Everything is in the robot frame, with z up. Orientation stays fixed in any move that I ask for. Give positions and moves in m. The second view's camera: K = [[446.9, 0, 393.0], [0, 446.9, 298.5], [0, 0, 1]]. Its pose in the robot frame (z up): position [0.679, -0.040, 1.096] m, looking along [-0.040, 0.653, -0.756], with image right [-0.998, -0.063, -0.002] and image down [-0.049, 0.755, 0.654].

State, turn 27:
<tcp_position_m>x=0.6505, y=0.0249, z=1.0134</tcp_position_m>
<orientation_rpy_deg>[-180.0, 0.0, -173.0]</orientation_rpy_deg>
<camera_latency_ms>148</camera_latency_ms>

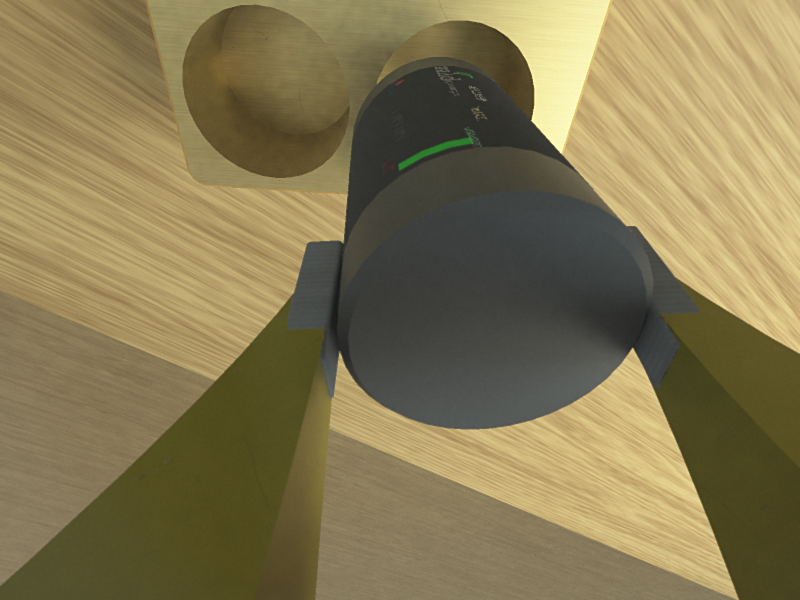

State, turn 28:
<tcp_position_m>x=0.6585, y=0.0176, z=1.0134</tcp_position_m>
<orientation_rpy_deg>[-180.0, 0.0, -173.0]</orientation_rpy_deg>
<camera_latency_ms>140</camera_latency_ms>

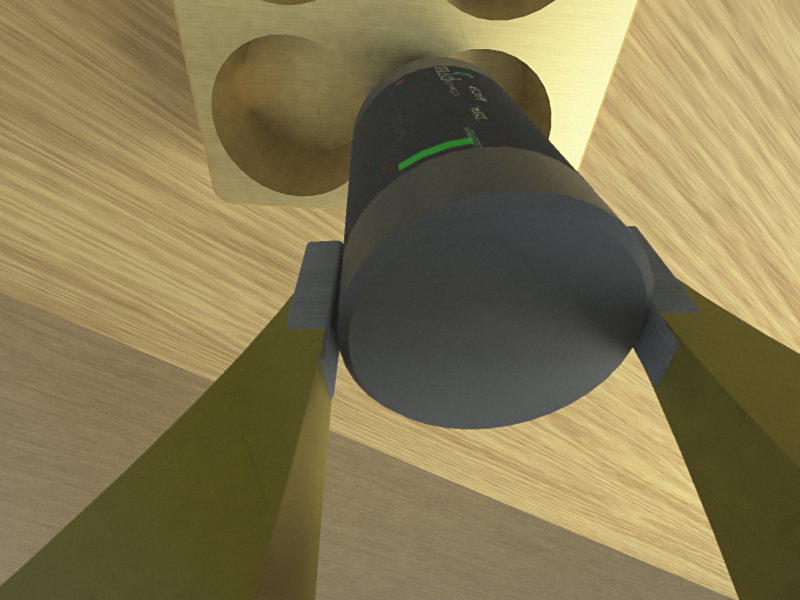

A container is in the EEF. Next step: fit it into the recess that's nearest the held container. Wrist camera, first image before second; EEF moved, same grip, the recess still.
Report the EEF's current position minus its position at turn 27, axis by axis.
x=0.0080, y=-0.0073, z=0.0000
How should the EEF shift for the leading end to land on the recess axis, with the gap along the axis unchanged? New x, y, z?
x=0.6437, y=0.0177, z=1.0134
